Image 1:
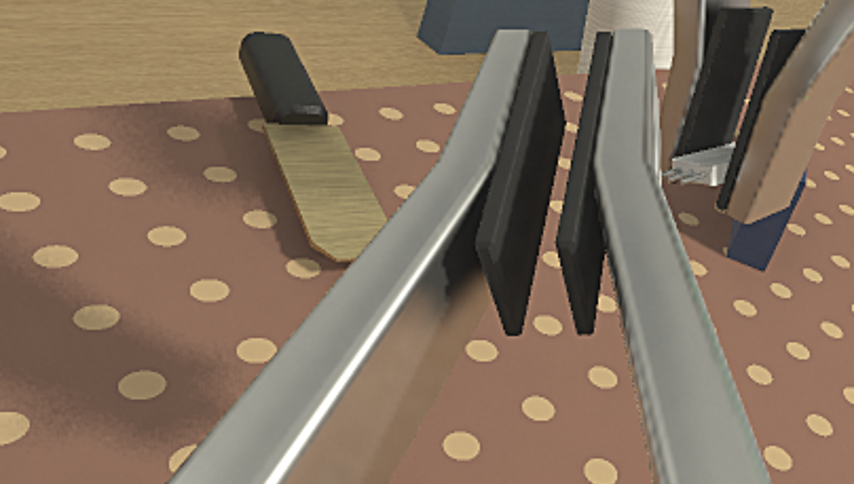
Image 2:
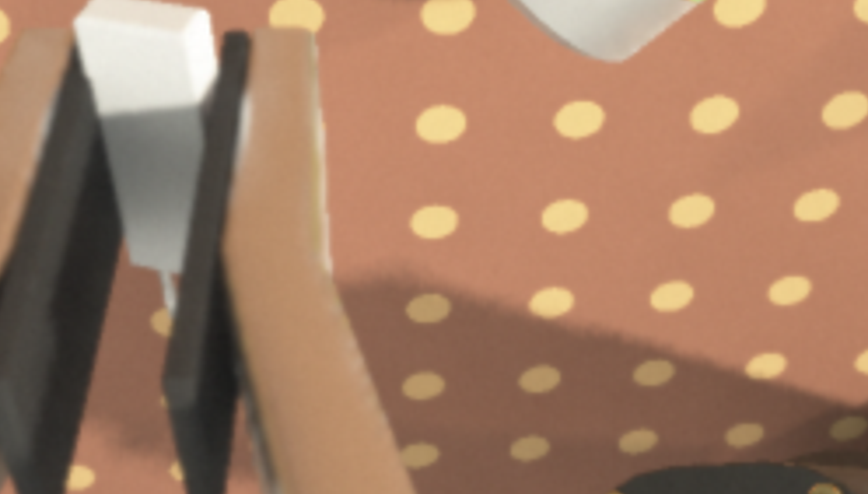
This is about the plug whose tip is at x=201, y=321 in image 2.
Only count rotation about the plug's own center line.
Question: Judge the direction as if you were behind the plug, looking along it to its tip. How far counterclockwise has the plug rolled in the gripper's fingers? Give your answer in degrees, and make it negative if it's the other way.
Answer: -16
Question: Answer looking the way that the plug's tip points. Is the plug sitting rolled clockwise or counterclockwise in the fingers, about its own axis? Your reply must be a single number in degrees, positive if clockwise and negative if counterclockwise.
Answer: 16
